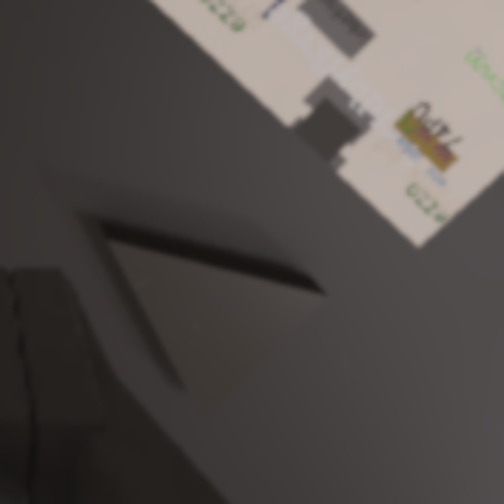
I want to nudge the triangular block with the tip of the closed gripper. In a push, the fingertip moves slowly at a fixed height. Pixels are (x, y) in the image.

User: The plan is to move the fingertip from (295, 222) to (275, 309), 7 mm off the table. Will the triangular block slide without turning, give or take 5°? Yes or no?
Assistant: No
